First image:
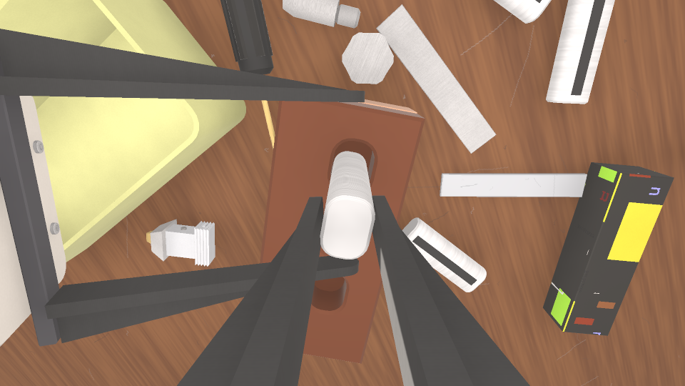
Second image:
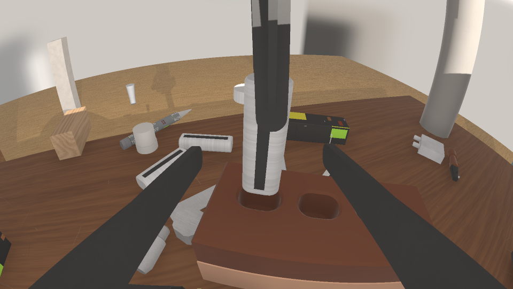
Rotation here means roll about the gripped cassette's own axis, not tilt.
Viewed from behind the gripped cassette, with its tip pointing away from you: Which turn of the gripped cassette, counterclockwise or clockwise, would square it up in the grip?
counterclockwise
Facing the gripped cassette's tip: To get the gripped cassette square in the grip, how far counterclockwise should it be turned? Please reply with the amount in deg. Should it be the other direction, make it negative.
-11.7
